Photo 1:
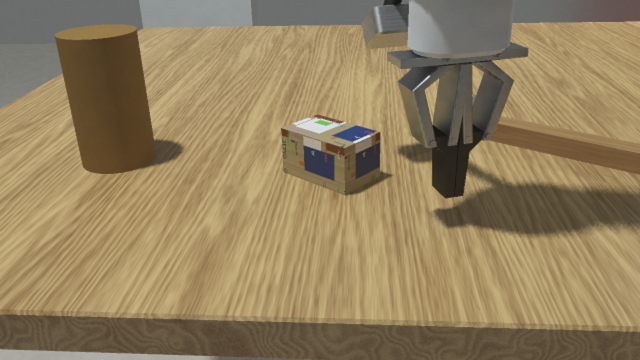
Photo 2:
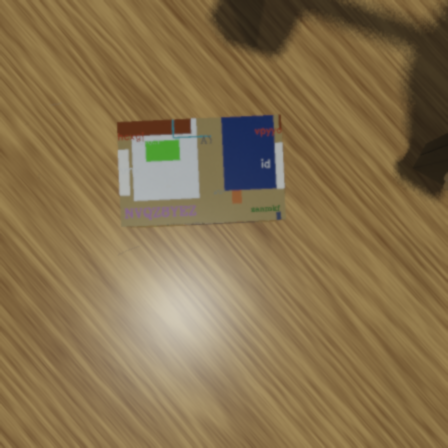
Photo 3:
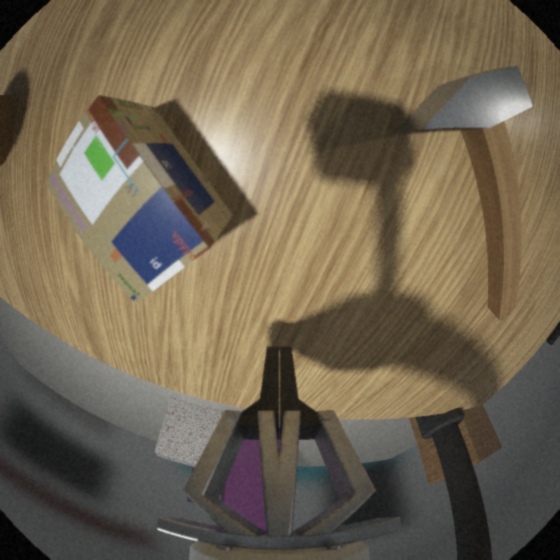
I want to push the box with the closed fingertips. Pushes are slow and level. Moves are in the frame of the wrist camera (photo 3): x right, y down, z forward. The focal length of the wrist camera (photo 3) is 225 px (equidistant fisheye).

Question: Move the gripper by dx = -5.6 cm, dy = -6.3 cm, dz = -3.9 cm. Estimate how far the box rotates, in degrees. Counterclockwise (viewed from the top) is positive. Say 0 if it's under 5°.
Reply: -15

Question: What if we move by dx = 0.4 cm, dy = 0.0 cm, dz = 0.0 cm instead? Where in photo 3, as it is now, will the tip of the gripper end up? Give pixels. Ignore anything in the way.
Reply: (286, 358)
